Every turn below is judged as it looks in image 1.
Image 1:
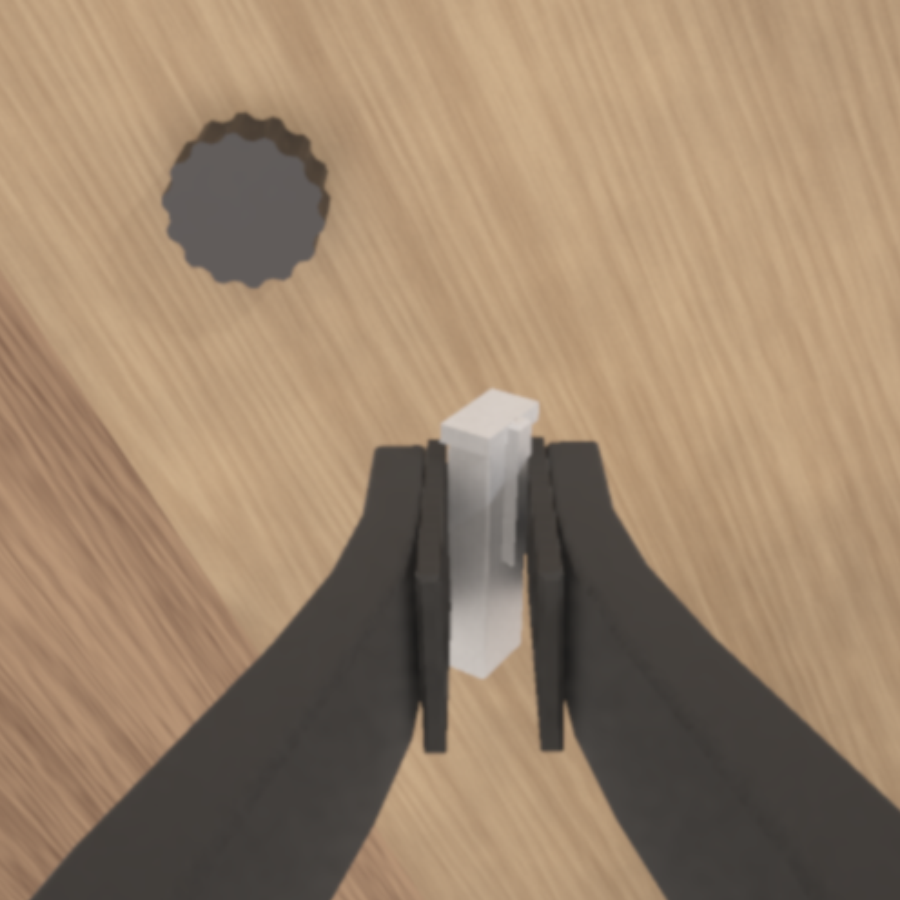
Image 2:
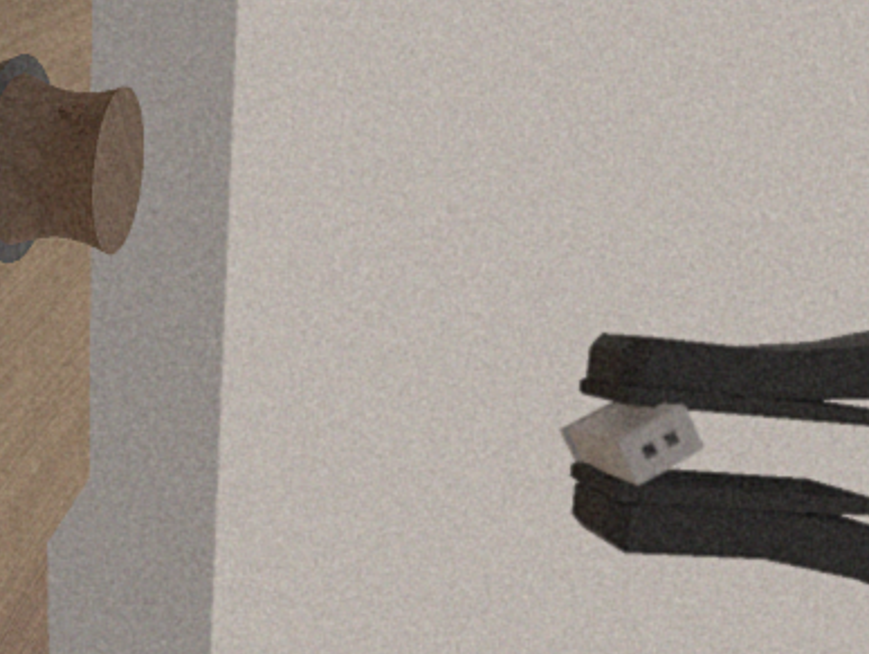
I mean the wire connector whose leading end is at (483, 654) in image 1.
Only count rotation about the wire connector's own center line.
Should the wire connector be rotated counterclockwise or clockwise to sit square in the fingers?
counterclockwise
